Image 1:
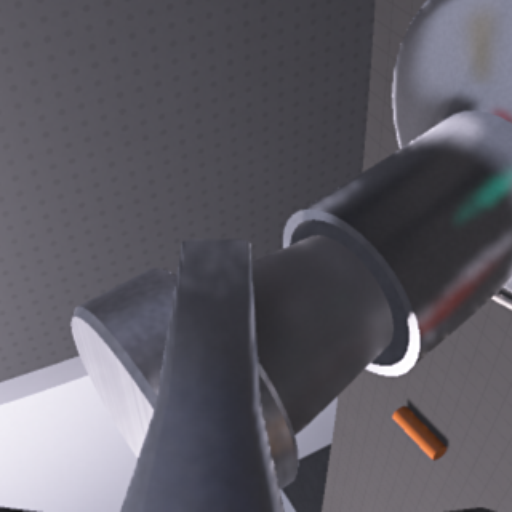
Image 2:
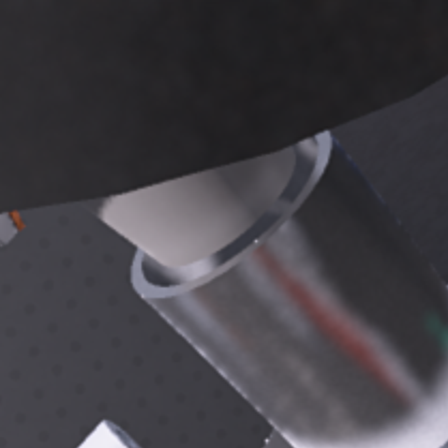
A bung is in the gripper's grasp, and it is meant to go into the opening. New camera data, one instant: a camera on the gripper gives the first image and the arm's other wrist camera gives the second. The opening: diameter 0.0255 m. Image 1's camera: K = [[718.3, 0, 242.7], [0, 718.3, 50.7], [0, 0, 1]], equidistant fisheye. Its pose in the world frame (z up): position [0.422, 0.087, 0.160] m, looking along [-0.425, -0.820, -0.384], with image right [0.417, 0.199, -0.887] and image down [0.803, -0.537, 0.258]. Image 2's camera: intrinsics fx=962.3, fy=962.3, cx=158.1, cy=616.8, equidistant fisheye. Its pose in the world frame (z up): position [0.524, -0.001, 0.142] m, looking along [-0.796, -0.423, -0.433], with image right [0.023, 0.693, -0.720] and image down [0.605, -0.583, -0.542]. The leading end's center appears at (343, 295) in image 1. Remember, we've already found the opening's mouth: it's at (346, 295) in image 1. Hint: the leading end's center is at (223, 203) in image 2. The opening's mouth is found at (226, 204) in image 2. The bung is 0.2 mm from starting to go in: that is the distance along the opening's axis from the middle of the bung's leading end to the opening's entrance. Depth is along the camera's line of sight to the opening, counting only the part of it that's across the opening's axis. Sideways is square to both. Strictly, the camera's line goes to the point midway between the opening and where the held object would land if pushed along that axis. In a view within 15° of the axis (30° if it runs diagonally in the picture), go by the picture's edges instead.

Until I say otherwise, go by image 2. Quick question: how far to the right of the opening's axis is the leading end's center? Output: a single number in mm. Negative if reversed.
0
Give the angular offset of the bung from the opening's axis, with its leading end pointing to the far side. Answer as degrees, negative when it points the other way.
0
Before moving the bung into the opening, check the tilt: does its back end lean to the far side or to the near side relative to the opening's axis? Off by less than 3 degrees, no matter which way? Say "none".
none
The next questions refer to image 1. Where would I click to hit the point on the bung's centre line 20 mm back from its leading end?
(234, 367)
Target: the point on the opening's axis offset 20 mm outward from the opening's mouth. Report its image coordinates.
(236, 368)
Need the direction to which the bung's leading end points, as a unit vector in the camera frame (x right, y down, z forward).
[0.79, -0.34, 0.51]
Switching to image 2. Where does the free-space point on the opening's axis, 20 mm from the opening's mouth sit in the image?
(106, 80)
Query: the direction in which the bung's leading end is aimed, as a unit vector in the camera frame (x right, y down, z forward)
[0.65, 0.49, 0.58]
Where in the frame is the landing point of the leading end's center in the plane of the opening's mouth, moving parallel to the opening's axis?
(225, 204)
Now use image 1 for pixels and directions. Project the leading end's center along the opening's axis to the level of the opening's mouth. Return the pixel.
(344, 294)
